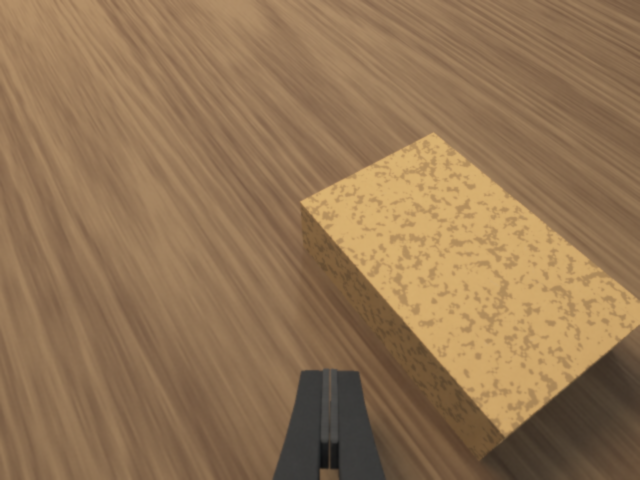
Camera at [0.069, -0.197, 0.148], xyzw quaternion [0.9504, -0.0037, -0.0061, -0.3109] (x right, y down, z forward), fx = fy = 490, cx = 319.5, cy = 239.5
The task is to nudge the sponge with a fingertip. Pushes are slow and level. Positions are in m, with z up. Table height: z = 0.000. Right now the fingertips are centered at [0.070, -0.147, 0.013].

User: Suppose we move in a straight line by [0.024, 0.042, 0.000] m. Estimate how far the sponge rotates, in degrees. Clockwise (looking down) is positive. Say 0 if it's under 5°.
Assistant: 22
